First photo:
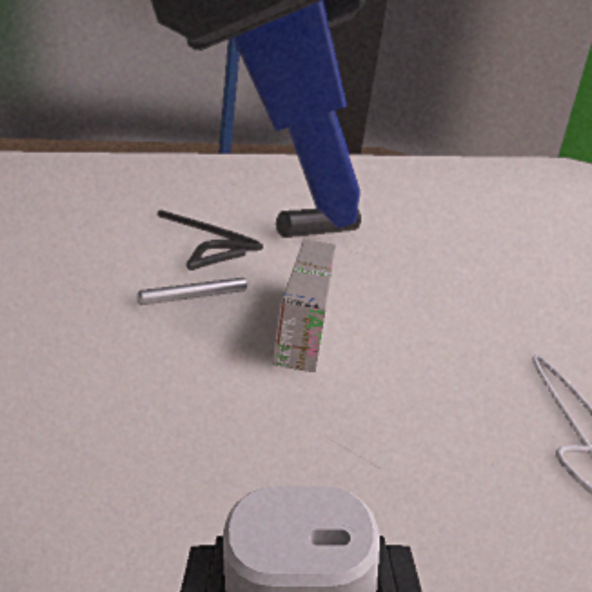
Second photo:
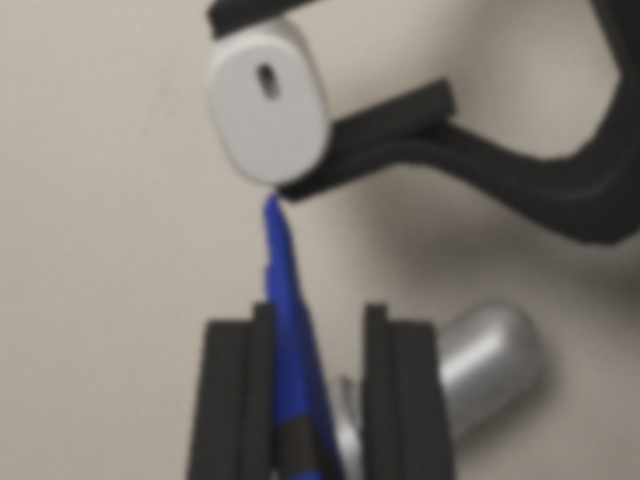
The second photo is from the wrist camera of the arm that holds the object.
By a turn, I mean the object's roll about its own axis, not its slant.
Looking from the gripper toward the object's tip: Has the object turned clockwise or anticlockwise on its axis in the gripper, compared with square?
anticlockwise
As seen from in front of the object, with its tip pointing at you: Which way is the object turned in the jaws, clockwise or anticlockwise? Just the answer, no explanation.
clockwise
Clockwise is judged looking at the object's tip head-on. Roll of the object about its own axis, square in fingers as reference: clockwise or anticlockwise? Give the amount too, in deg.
20.7 deg clockwise
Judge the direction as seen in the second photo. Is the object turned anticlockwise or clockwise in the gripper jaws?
anticlockwise
